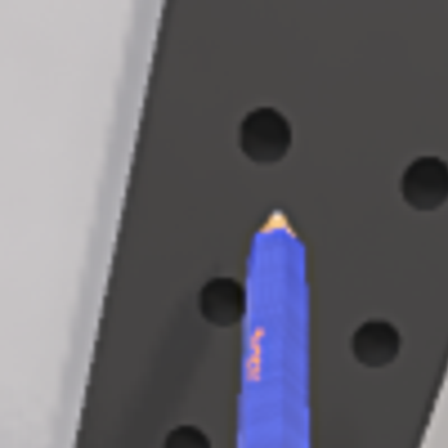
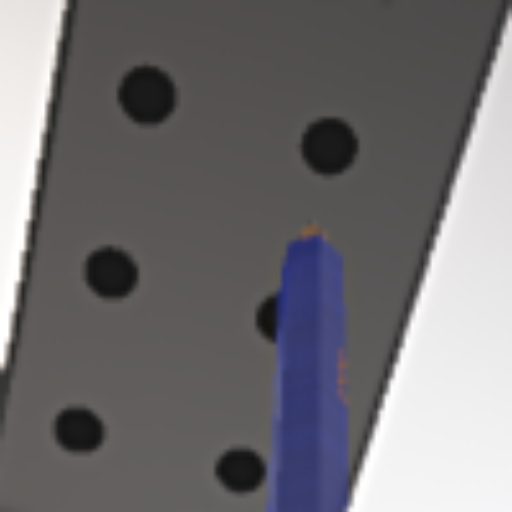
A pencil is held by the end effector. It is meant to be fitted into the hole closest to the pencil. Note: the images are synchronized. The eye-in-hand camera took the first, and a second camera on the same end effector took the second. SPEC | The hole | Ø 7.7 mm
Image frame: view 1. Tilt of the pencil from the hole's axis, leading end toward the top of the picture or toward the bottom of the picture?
up
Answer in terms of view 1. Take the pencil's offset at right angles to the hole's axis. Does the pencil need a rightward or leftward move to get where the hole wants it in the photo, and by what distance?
Leftward, 2 mm
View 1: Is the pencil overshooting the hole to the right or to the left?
right
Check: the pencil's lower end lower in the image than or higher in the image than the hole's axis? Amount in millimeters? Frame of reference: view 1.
1 mm lower
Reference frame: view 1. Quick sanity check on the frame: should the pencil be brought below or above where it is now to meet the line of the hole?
Above
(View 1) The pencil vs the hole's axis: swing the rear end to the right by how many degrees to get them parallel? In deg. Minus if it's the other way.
0
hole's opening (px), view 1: [265, 136]
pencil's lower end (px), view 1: [277, 214]
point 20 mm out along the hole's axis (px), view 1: [263, 175]
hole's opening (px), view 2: [329, 147]
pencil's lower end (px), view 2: [312, 223]
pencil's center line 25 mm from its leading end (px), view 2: [311, 297]
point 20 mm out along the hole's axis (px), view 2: [329, 199]
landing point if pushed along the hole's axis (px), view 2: [314, 135]
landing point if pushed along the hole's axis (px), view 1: [278, 147]
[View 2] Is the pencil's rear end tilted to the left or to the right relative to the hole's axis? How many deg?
0 degrees
